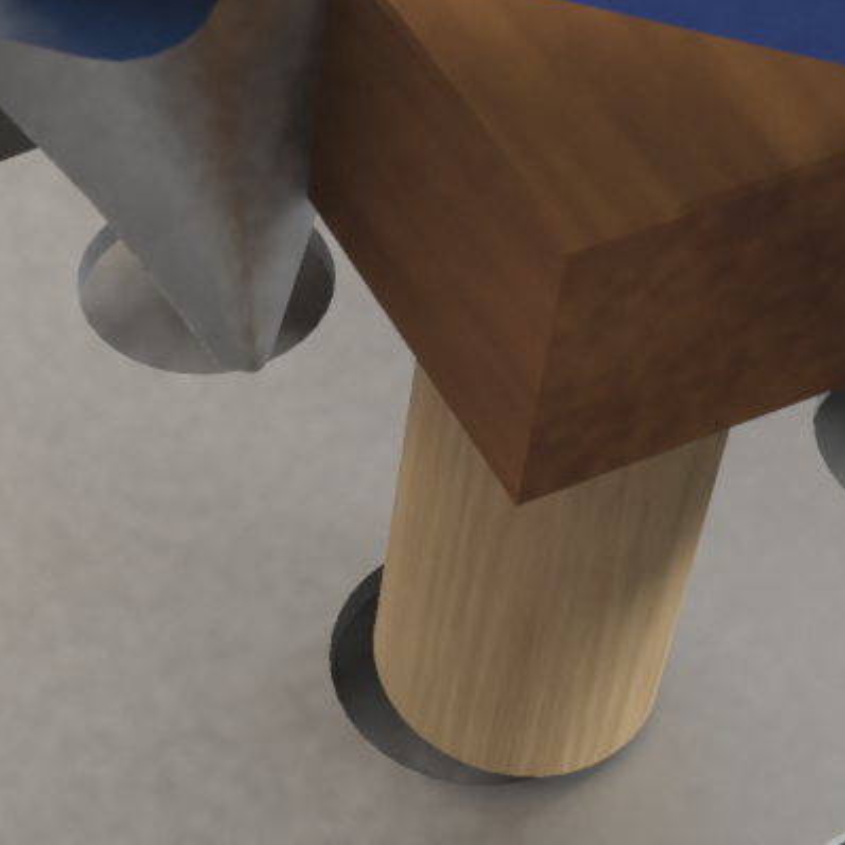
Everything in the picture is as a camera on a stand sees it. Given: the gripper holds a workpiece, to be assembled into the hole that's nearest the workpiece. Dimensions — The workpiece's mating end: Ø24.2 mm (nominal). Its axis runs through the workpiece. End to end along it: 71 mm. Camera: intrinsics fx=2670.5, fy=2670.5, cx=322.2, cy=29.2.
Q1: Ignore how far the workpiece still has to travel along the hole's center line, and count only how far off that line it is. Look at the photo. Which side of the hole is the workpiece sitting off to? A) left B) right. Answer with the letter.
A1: B
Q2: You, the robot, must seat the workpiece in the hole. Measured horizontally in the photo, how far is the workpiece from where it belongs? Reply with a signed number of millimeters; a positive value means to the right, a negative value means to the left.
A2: +3.2 mm
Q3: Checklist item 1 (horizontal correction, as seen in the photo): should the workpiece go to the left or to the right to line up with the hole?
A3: Left
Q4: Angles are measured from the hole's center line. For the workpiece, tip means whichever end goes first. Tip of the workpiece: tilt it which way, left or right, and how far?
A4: 5° to the right
